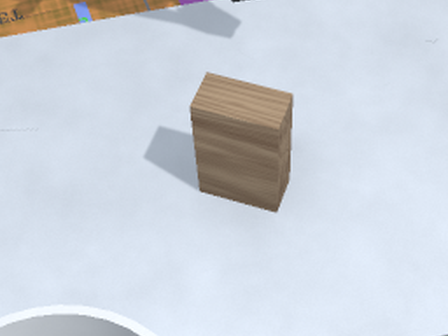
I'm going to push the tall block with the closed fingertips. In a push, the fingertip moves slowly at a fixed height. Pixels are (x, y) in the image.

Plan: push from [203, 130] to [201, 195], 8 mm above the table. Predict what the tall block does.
It slides, and turns counterclockwise by about 70° (seen from above).
